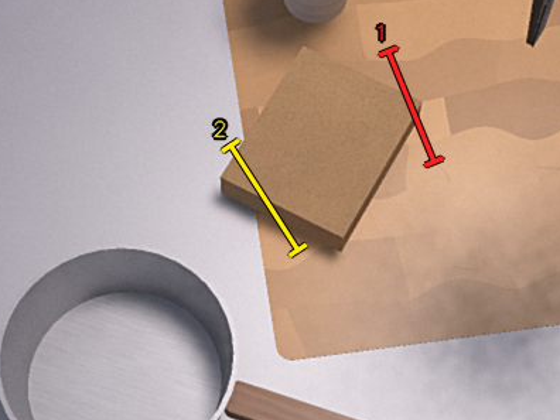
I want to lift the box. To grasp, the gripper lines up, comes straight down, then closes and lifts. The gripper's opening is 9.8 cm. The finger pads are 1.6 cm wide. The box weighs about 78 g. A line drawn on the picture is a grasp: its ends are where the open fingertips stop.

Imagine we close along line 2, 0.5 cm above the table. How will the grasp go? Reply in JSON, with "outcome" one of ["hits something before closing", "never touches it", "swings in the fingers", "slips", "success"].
{"outcome": "slips"}
